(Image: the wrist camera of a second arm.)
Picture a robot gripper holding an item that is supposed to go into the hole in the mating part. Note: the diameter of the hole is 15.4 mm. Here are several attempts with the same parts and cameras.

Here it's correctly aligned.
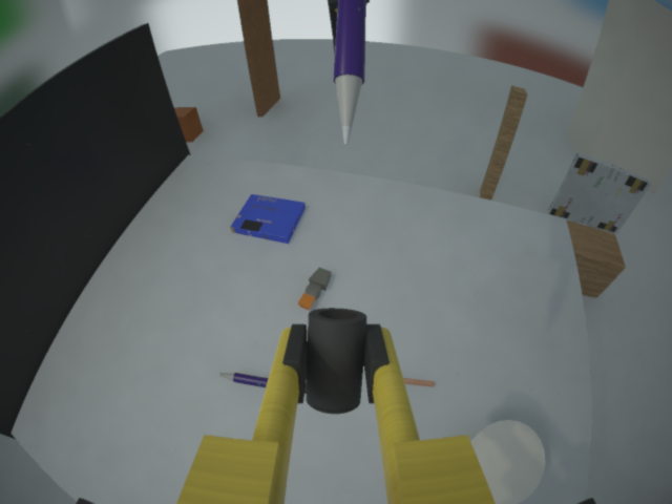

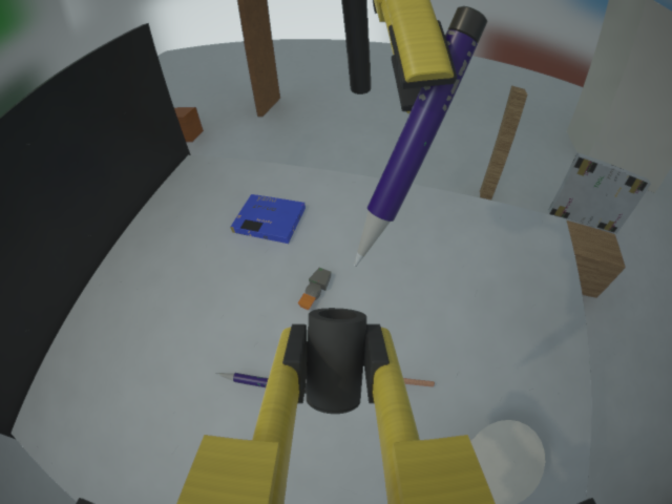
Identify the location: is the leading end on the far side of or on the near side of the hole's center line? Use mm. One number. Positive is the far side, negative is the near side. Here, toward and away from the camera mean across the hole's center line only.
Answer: 25.8
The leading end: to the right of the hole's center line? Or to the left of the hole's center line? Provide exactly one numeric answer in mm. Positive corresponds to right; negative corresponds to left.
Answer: 6.3
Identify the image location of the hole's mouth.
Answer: [337, 314]
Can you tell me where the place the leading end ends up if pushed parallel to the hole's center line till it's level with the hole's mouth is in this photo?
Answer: [353, 301]
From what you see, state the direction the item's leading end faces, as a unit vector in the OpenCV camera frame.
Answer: [-0.36, 0.81, 0.46]
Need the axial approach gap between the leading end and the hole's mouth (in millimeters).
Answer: 17.2

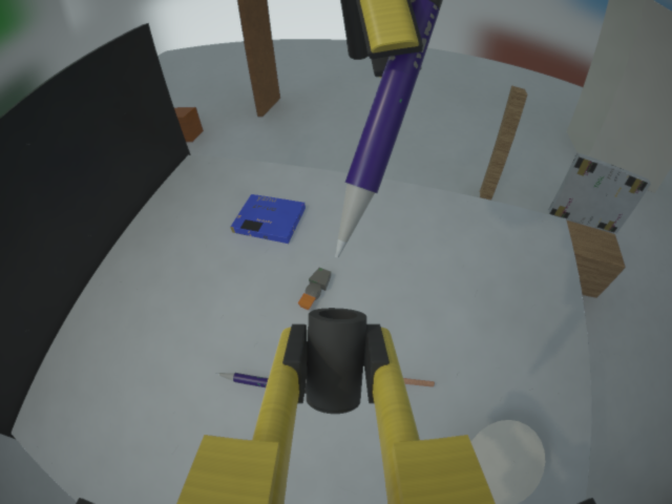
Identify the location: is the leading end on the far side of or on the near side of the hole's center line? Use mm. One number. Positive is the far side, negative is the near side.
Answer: 0.9
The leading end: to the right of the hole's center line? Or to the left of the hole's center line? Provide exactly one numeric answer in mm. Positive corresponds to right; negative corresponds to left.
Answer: -1.5
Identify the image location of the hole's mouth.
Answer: [337, 314]
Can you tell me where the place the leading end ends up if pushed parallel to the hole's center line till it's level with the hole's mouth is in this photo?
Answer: [334, 313]
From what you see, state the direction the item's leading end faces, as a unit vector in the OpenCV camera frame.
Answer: [-0.32, 0.92, 0.21]
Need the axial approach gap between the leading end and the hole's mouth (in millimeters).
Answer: 22.4

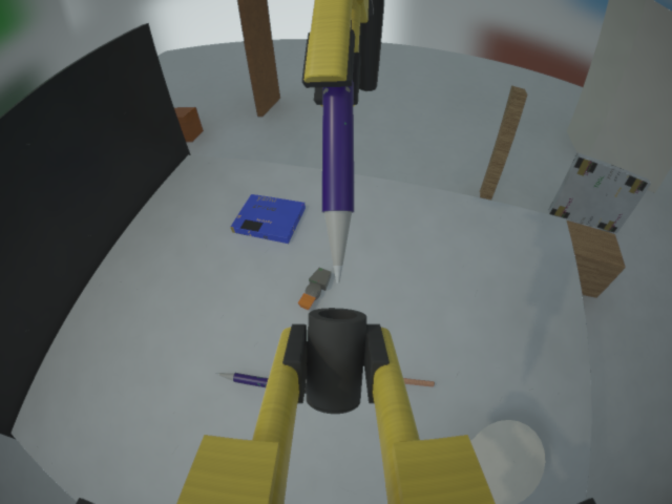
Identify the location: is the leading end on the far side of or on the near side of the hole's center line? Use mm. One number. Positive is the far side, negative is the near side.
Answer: 4.3
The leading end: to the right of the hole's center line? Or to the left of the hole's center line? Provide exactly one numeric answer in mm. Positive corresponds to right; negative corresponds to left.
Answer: -0.5
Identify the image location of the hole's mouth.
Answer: [337, 314]
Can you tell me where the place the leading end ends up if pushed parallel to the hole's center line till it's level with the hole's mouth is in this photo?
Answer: [336, 311]
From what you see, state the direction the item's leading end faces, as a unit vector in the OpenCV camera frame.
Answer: [0.00, 1.00, 0.02]
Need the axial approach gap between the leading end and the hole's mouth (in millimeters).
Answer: 11.9

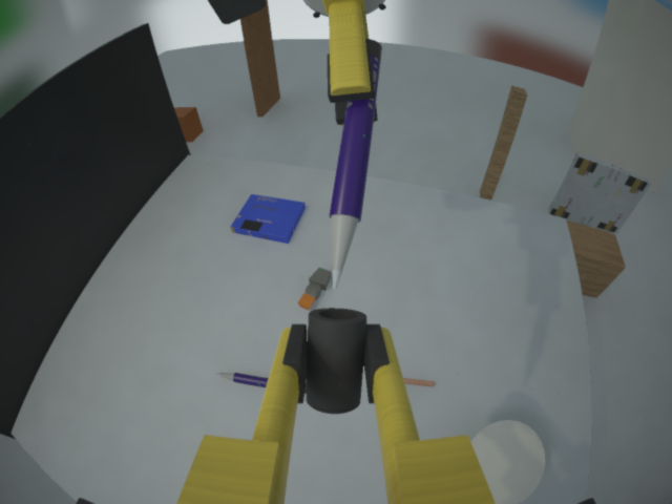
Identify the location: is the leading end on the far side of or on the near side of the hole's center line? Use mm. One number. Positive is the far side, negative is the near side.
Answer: 0.2
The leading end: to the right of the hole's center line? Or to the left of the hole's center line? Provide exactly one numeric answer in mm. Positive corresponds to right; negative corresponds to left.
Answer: -1.7
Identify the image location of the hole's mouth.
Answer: [337, 314]
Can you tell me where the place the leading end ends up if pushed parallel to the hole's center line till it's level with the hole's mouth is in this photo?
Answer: [333, 313]
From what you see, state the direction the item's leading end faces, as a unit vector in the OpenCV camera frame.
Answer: [-0.15, 0.98, -0.14]
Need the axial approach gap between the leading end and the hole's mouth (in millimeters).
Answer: 10.2

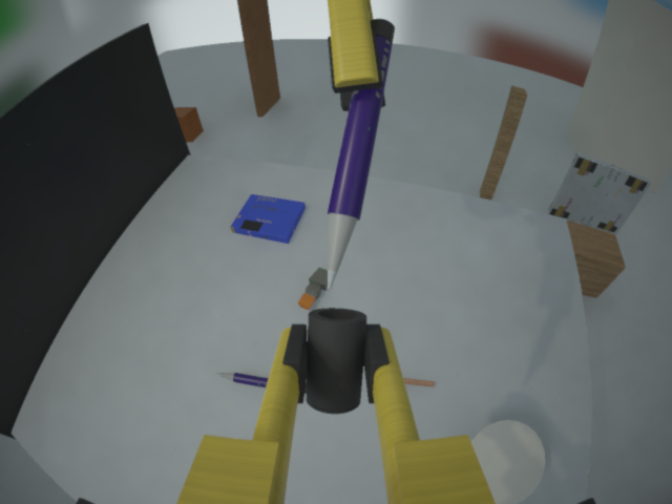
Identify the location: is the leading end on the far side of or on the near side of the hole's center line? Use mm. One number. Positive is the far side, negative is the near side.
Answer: -1.1
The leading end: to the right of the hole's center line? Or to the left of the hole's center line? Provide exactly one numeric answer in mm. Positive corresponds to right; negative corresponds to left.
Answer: -3.8
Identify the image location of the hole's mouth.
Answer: [337, 314]
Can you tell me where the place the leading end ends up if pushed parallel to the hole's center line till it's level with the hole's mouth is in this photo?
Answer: [328, 314]
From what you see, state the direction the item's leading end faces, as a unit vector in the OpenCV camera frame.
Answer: [-0.20, 0.98, -0.01]
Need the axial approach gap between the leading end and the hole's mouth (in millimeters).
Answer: 10.4

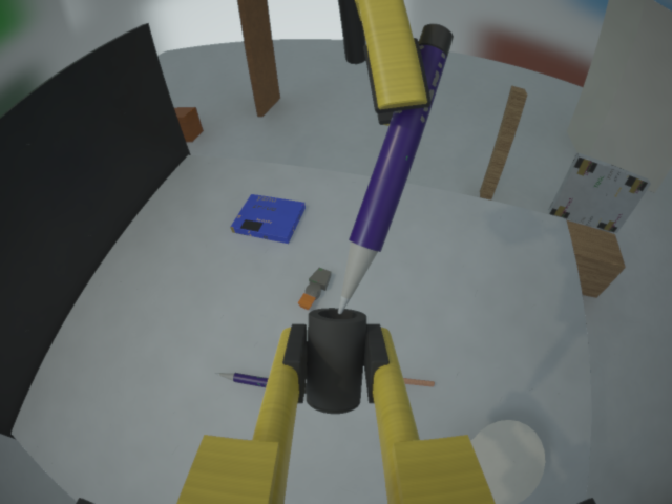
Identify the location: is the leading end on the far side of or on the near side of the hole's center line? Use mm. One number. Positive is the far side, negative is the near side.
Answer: -0.6
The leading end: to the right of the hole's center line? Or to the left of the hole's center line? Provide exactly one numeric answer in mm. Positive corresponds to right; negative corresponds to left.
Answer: 0.8
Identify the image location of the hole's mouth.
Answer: [337, 314]
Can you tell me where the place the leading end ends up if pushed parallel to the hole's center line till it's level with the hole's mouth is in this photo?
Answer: [339, 314]
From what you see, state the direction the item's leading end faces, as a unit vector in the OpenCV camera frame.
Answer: [-0.33, 0.93, 0.15]
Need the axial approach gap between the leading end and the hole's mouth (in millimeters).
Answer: 0.7
